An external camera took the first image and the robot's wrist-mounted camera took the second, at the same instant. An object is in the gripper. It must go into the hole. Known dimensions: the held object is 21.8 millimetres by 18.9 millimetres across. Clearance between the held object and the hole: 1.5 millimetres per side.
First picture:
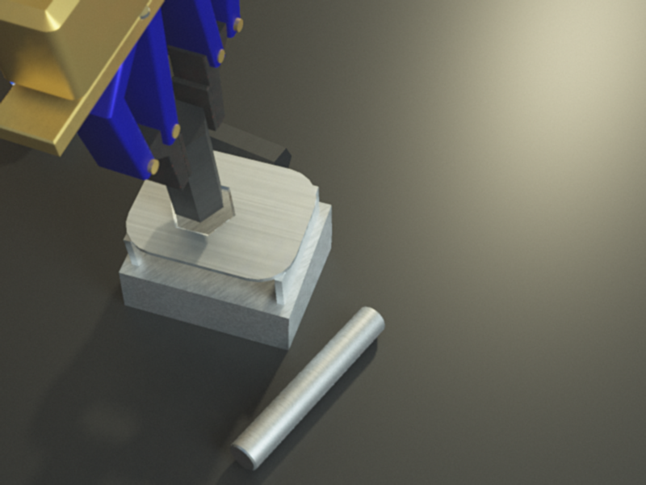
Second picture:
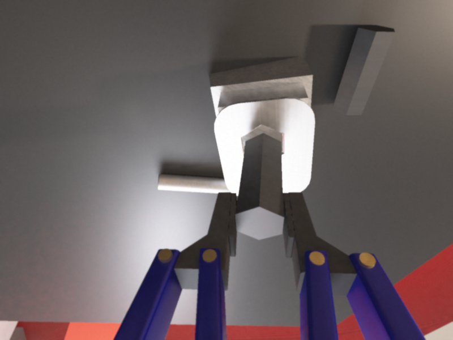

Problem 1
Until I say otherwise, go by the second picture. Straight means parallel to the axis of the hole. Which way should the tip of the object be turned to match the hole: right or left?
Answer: Left

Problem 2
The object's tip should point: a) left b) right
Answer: a

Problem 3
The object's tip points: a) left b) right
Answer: b

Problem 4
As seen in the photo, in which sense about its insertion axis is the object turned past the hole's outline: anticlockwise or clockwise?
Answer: clockwise

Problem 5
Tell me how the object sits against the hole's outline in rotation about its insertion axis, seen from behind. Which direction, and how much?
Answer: Clockwise, 4.4 degrees

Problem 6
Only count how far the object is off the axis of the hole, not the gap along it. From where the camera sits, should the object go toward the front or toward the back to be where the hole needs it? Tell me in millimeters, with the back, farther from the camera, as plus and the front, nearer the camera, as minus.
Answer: +1.2 mm
